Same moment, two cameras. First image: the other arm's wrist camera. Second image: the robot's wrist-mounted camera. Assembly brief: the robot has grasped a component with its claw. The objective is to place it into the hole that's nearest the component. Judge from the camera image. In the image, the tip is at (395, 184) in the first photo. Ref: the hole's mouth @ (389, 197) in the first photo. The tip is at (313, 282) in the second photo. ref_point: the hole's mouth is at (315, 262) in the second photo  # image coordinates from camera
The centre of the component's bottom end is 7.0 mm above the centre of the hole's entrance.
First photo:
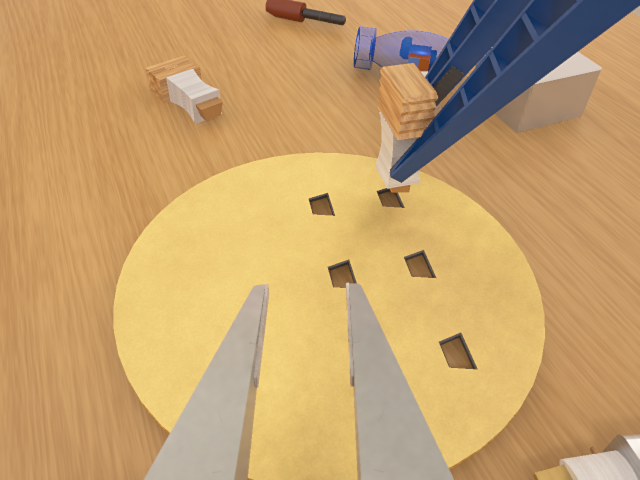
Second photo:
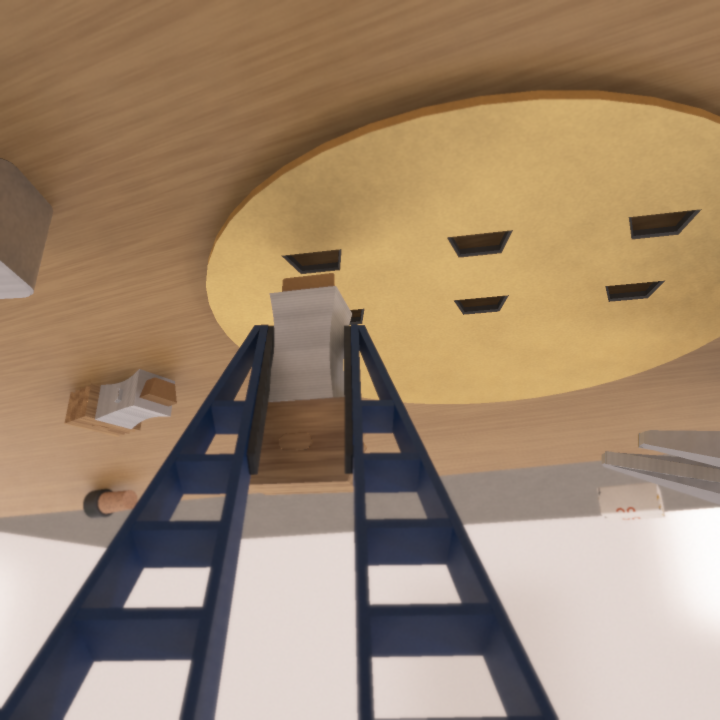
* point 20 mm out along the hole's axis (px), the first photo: (395, 161)
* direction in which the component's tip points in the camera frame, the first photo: [0.00, 0.71, 0.70]
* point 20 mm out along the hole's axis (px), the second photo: (313, 333)
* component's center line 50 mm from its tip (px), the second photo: (304, 487)
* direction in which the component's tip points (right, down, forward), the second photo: [0.01, -0.93, 0.37]
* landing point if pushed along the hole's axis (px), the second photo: (313, 258)
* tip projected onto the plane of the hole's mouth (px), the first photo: (393, 197)
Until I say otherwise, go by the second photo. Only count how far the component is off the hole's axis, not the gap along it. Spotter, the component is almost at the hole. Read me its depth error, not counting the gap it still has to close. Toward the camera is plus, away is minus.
+2 mm
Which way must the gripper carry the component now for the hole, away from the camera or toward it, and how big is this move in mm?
Away from the camera, 2 mm.
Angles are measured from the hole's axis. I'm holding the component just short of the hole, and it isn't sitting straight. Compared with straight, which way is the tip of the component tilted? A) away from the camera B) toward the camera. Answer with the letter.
B
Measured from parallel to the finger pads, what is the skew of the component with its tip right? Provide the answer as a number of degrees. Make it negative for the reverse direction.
1
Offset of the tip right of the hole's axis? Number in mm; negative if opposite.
-1
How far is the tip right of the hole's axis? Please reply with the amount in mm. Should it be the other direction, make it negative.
-1
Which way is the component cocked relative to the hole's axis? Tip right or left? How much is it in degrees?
right, 1°
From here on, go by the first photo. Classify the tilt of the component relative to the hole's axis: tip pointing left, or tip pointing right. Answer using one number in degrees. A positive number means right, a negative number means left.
2
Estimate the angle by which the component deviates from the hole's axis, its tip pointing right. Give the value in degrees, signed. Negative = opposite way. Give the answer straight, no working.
2
